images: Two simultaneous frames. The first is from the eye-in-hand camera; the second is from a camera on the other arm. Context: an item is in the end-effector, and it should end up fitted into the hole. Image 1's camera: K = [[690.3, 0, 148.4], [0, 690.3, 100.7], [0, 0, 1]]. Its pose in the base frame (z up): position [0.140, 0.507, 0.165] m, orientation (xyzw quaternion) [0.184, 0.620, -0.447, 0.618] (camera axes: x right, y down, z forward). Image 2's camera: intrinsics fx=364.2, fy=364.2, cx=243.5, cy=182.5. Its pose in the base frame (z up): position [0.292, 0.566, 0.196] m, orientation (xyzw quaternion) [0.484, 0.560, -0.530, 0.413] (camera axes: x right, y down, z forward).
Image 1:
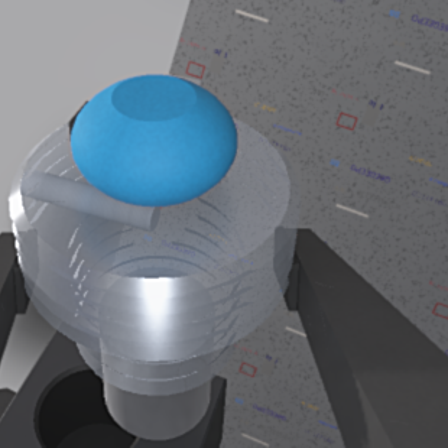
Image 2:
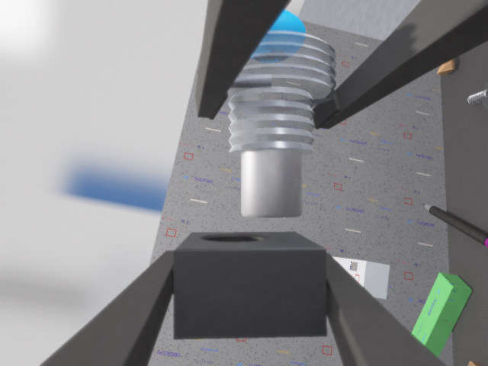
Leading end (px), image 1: [157, 391]
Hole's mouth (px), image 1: [90, 412]
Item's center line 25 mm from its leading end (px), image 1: [156, 325]
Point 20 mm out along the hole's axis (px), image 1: [85, 363]
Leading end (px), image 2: [271, 215]
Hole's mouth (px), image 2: [235, 237]
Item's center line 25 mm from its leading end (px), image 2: [271, 157]
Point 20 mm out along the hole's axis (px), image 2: [235, 187]
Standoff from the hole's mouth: 8 mm
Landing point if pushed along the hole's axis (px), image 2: [271, 235]
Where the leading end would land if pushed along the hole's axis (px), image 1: [157, 411]
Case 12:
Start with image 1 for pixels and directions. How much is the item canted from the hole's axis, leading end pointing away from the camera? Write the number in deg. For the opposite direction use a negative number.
0
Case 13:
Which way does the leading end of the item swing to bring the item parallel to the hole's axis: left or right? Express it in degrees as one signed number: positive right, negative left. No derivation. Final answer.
0
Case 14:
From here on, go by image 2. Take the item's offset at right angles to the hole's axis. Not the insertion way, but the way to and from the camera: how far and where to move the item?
8 mm closer to the camera
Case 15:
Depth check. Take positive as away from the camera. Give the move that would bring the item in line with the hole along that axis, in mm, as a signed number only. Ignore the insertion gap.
-8
